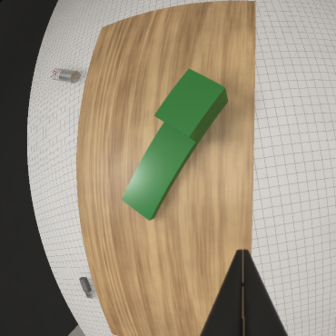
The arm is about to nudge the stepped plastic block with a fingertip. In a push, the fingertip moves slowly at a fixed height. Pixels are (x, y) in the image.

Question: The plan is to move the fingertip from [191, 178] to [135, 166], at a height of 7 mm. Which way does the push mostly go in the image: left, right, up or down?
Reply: left

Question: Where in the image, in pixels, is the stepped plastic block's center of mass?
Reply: [178, 130]

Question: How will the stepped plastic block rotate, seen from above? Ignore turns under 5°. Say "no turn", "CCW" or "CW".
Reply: CW
